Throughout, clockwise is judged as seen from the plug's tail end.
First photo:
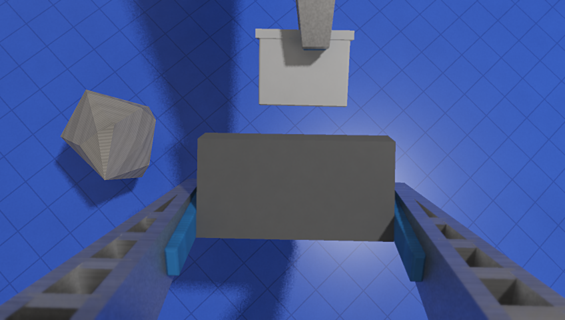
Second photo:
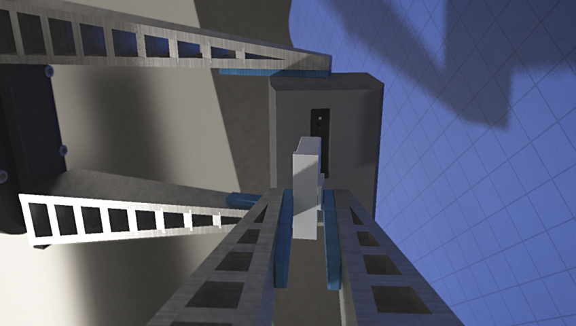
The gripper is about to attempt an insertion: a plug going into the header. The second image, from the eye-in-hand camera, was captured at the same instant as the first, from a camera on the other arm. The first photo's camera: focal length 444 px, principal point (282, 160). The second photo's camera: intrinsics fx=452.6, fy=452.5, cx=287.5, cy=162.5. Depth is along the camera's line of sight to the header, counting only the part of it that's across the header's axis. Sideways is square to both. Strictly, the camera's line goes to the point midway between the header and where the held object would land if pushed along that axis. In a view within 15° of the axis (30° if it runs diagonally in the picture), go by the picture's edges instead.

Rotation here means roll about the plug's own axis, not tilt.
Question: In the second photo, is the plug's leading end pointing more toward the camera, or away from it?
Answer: Away
